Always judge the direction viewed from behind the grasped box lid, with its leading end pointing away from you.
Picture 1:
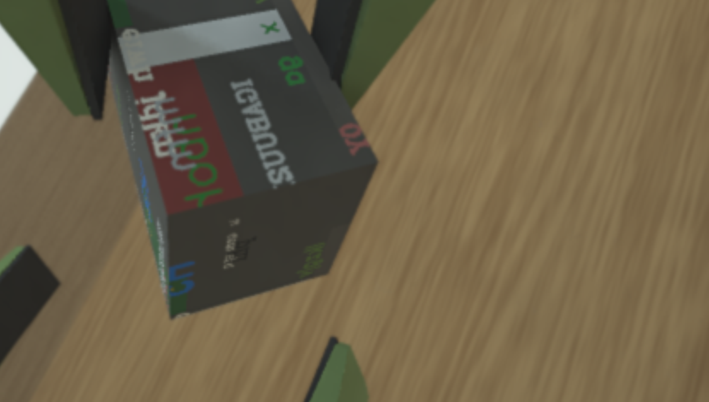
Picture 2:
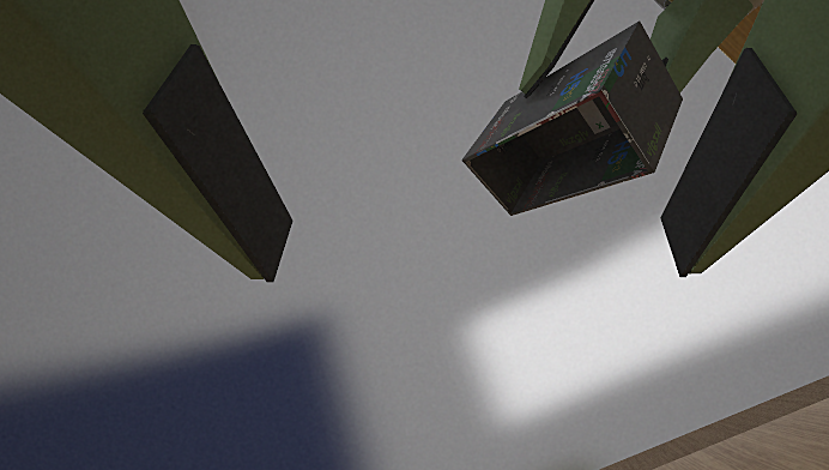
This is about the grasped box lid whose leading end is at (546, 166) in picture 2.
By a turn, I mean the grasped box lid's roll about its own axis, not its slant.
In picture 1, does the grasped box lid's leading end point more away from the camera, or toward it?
Away

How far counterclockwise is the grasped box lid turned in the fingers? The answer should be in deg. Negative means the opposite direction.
16
